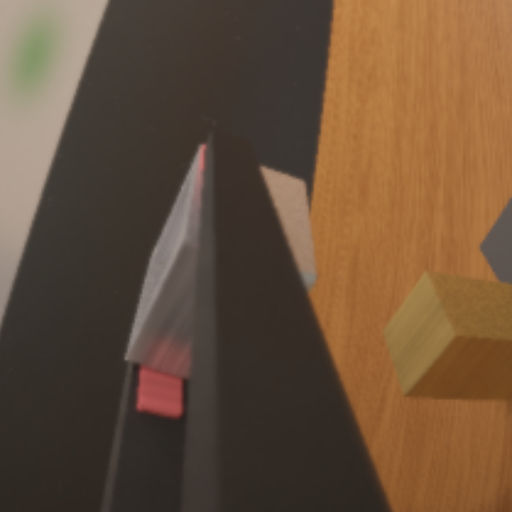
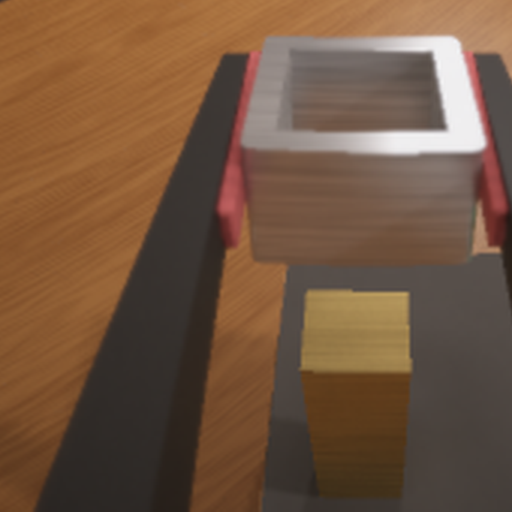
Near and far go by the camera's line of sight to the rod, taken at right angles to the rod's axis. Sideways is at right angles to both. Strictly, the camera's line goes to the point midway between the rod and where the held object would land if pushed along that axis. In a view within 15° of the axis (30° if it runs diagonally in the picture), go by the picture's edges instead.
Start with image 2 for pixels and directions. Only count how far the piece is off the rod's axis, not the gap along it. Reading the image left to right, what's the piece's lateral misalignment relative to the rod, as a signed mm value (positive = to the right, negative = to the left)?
+1 mm
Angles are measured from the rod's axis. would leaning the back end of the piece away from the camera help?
no
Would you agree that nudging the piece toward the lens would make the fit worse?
No
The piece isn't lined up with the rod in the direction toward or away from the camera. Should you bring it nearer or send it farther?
Nearer
